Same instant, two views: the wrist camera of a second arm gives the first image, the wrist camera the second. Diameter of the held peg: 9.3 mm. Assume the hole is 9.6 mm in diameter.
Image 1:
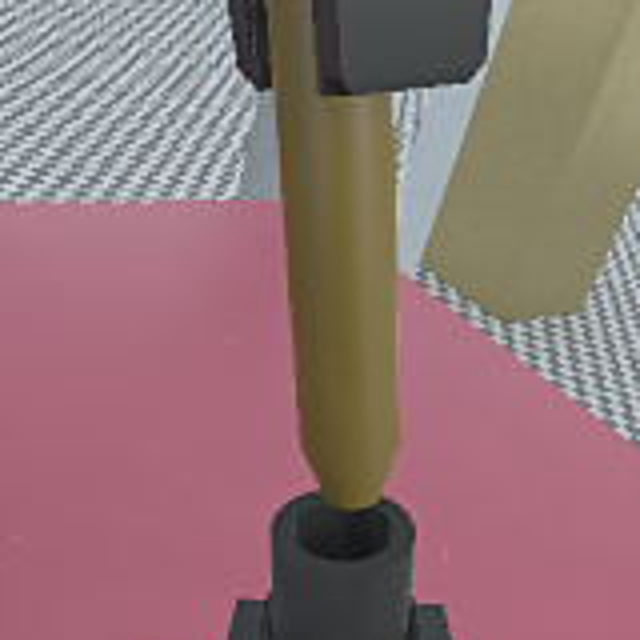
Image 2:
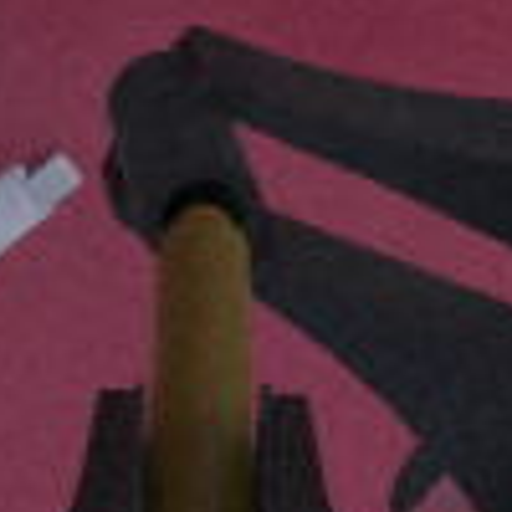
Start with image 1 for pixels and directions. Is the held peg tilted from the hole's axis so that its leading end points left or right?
right

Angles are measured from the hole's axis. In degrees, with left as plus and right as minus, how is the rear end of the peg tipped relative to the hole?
+5°

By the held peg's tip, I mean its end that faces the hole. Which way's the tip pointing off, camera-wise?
Toward the camera.

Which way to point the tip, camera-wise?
Away from the camera.
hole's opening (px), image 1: (343, 530)
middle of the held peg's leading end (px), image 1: (353, 497)
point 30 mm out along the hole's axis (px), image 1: (354, 216)
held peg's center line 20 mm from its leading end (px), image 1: (342, 281)
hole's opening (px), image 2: (202, 217)
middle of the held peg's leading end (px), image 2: (203, 224)
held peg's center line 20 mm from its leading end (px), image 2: (202, 344)
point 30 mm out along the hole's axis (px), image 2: (265, 407)
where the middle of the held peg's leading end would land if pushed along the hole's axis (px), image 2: (197, 207)
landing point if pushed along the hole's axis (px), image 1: (352, 523)

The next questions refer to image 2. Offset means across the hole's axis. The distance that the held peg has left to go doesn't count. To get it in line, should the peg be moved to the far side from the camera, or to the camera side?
To the far side from the camera, 1.4 mm.

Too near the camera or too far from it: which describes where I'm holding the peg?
Too near the camera.
